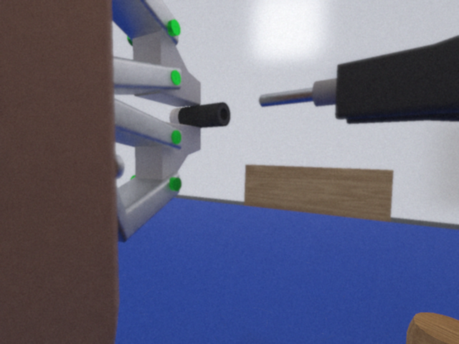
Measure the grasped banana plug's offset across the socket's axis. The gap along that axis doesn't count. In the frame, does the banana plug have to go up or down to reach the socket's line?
It has to go down in the frame.

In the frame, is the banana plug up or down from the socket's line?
It's up from the line in the frame.

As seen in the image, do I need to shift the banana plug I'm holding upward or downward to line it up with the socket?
downward
